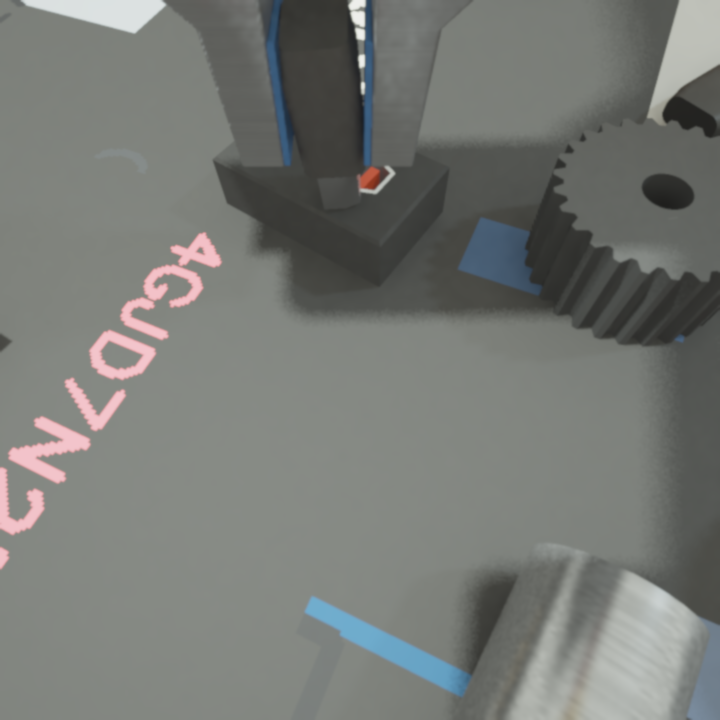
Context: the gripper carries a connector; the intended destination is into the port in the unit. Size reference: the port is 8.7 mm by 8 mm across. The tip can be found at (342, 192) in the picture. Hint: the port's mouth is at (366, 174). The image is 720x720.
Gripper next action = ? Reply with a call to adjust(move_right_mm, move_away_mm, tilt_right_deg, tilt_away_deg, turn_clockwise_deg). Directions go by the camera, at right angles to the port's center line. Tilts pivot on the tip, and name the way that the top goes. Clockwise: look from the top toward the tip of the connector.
adjust(5.2, 6.0, 4, 8, 35)
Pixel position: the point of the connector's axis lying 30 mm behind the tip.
(320, 61)
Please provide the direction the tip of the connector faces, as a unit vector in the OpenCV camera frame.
[0.08, 0.36, 0.93]
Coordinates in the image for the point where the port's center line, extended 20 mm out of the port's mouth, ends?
(365, 84)
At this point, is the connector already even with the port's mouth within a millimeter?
yes
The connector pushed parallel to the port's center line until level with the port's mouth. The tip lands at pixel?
(342, 196)
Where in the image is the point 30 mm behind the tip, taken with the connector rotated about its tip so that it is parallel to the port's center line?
(332, 43)
